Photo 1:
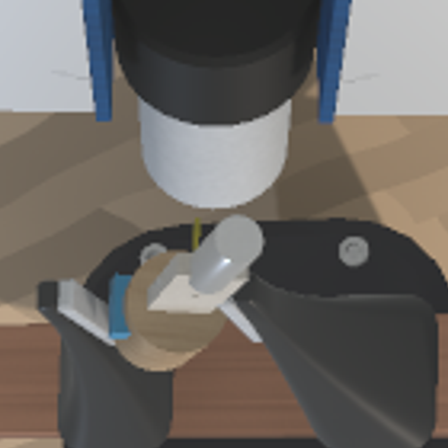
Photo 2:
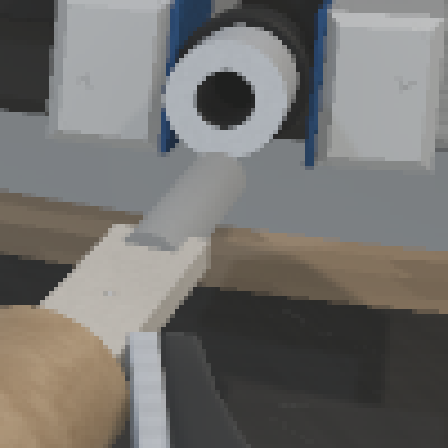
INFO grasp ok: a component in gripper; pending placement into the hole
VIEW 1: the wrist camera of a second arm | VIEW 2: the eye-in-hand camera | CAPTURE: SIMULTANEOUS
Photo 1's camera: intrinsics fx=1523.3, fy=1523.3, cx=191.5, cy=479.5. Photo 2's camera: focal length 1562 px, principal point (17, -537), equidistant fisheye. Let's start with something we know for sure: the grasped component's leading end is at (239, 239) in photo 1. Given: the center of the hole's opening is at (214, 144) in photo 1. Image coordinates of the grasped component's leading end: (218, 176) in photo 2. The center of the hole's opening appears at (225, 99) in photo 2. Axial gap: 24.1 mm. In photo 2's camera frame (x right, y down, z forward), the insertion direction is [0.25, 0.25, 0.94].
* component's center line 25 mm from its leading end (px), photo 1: (195, 284)
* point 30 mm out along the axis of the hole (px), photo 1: (212, 292)
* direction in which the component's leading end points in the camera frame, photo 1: [0.18, -0.06, -0.98]
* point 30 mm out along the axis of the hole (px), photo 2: (182, 151)
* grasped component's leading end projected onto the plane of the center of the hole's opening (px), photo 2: (247, 131)
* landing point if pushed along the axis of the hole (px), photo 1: (245, 112)

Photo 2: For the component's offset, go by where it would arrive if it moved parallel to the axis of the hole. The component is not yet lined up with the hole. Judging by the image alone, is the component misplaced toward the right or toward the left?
Toward the right

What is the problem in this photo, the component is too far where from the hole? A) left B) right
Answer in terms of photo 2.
B

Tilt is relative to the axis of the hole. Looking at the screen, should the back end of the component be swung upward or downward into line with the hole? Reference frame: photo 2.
upward

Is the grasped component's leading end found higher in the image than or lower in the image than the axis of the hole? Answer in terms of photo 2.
lower

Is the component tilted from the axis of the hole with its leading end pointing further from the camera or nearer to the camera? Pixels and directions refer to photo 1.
nearer
